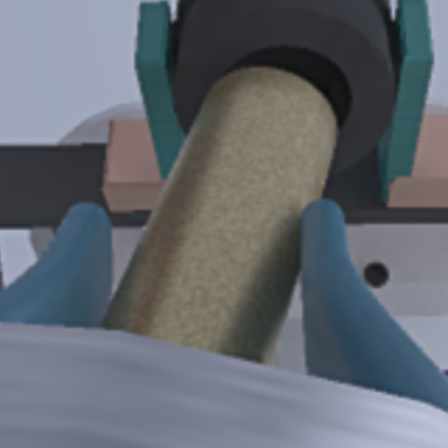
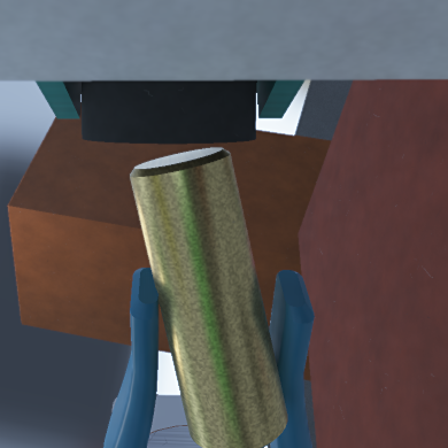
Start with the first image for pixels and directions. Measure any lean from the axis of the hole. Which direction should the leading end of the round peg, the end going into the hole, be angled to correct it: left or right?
left

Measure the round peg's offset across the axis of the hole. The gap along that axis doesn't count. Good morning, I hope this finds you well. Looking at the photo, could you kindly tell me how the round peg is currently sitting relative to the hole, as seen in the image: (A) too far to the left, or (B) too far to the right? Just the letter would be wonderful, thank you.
A

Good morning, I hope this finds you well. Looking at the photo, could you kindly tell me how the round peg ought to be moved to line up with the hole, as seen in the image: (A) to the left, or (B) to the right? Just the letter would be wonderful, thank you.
B
